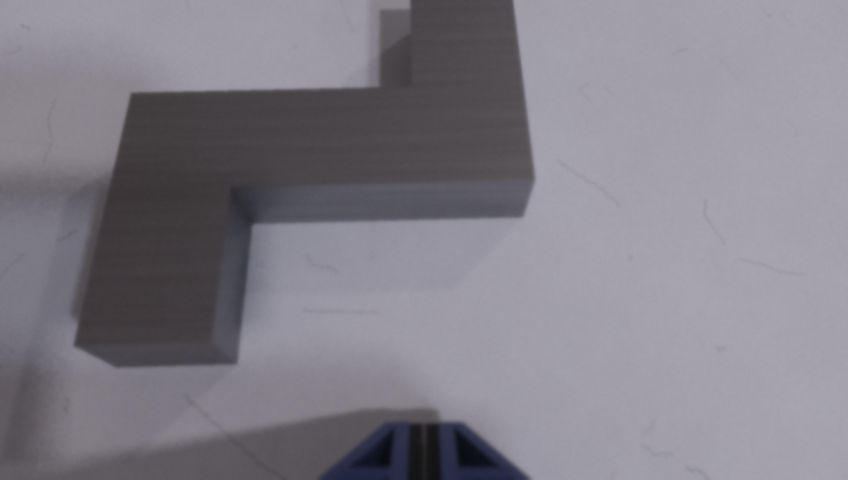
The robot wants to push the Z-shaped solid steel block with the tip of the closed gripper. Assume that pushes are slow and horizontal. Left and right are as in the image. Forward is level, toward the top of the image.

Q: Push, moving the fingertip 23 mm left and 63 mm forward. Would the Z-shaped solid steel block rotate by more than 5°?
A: No.

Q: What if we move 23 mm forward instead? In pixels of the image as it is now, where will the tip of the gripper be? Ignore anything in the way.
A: (423, 314)

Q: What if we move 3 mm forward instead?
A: (424, 421)

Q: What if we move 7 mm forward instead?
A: (422, 399)
